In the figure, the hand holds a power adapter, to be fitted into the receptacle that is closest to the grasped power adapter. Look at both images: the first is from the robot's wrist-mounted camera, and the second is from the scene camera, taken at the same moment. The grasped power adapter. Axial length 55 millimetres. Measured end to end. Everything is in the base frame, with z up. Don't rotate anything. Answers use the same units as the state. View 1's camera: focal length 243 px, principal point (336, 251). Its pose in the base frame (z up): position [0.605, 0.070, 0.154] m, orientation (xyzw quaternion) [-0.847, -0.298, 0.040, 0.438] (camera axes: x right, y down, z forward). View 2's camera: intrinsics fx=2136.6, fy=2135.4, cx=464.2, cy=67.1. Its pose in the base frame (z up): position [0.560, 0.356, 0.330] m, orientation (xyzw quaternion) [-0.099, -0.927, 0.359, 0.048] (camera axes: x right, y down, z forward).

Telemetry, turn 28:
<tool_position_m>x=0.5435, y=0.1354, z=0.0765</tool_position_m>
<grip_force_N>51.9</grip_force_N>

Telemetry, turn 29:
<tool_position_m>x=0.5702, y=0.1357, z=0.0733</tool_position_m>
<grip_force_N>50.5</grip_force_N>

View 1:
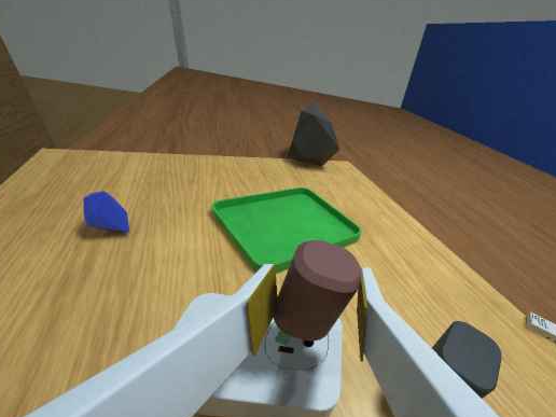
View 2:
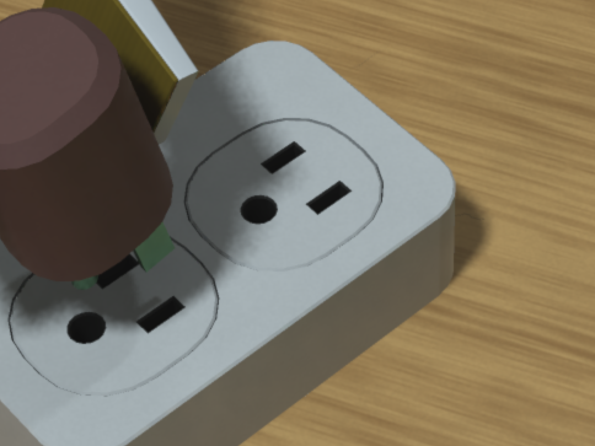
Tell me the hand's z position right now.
0.0733
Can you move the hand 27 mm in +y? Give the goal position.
x=0.5702, y=0.1627, z=0.0733
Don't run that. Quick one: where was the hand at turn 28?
x=0.5435, y=0.1354, z=0.0765
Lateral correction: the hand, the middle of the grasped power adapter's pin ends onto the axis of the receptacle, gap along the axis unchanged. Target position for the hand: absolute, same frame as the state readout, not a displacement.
x=0.5713, y=0.1395, z=0.0733
